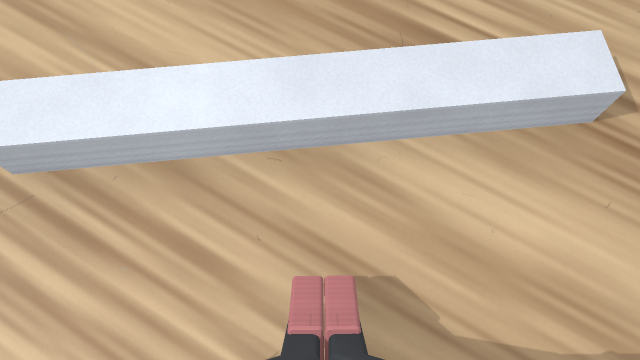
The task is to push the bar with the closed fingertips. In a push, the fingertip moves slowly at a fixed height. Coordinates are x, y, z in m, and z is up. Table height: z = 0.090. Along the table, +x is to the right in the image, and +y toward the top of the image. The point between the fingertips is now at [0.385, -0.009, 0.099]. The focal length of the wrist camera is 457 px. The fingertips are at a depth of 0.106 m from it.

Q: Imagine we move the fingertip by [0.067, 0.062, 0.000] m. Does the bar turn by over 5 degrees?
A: Yes

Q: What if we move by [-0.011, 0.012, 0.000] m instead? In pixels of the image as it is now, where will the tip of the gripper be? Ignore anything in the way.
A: [279, 250]
